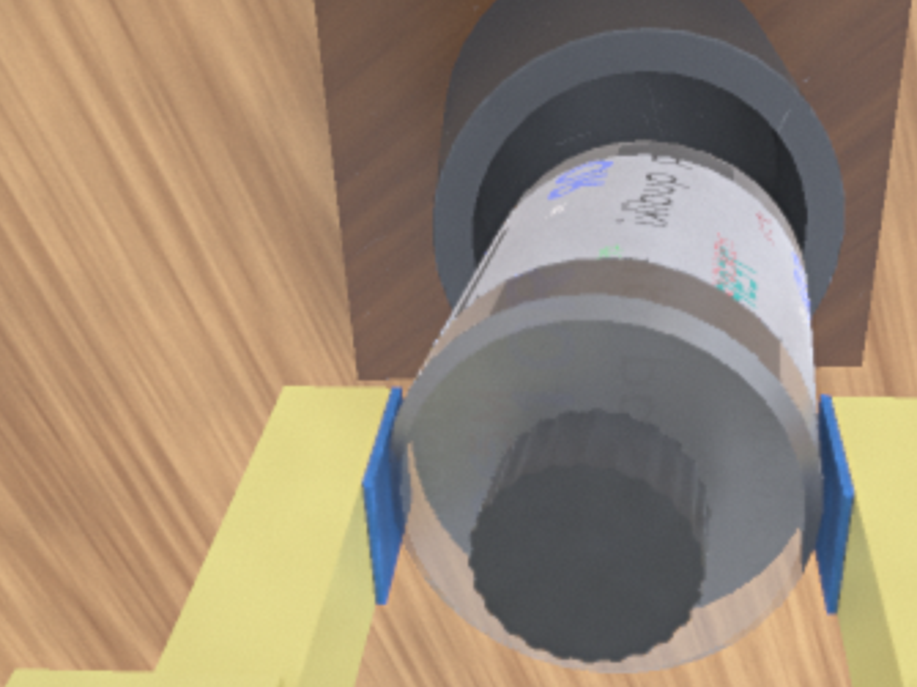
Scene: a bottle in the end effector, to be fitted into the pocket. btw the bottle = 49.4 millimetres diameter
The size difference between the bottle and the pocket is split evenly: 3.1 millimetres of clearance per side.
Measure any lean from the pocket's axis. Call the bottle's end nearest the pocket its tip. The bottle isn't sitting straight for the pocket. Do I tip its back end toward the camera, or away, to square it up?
Away

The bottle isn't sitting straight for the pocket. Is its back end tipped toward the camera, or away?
Toward

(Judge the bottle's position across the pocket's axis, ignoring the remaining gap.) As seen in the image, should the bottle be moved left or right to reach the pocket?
Right

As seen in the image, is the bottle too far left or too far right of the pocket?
Too far left

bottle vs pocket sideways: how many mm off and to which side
0.8 mm, left

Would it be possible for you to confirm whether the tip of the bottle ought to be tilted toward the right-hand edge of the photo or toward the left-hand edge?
It ought to be tilted toward the left-hand edge.

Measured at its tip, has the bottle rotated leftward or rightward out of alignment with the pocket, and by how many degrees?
Rightward, 9°

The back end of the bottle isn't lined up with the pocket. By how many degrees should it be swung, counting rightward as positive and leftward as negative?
+9°

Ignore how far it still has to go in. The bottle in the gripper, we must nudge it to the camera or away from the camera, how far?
To the camera, 2.9 mm.
